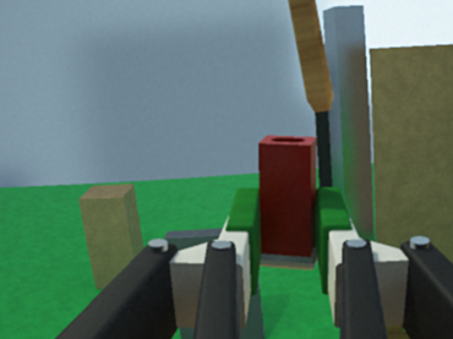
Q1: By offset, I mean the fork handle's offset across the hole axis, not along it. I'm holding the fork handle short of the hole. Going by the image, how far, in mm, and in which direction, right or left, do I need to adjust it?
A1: 10.7 mm, left

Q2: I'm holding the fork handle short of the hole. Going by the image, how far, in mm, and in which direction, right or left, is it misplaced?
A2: 10.7 mm, right

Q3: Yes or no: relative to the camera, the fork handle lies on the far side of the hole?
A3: Yes

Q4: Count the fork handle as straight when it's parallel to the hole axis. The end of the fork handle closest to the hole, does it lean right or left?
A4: It leans right.

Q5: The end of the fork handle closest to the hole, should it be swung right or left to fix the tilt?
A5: It should be swung left.
